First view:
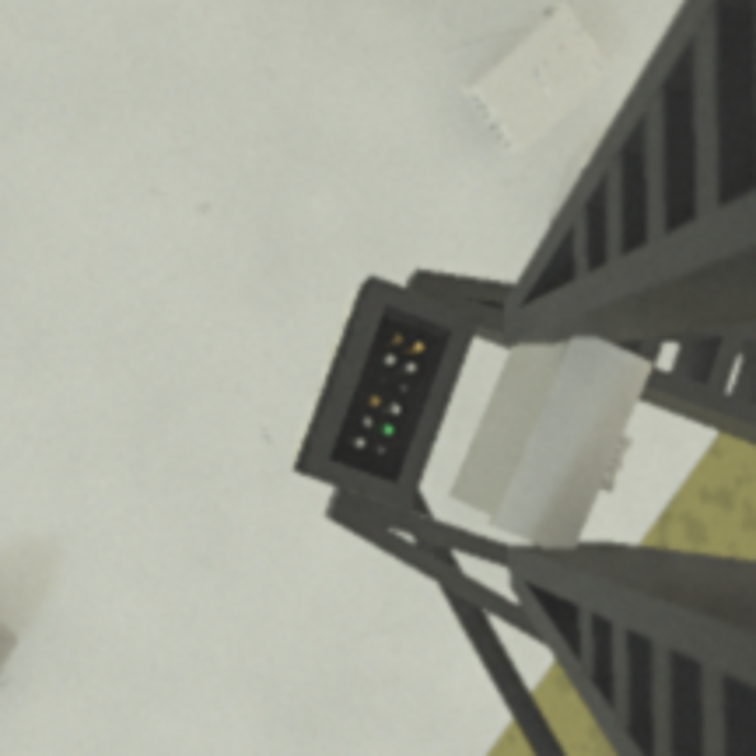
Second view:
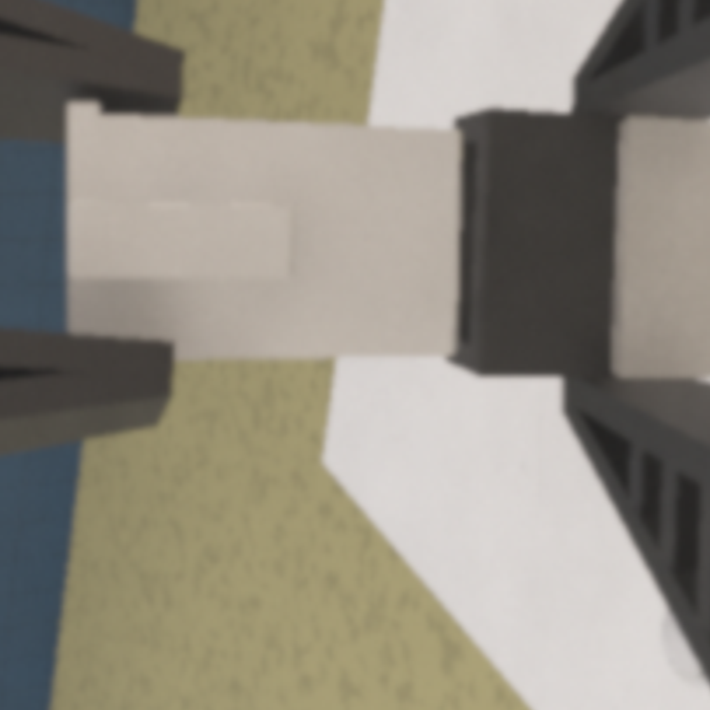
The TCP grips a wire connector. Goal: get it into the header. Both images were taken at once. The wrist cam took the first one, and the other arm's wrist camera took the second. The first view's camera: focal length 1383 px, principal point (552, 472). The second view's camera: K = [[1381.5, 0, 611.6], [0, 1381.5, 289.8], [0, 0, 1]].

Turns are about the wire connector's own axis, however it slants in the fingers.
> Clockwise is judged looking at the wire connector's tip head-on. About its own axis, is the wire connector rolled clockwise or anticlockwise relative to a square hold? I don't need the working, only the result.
Anticlockwise
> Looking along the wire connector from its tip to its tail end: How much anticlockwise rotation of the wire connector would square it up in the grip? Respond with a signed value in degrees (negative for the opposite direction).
-24
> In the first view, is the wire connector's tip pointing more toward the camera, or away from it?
Away
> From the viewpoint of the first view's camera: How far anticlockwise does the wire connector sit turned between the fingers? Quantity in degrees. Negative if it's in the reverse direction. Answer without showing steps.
-24
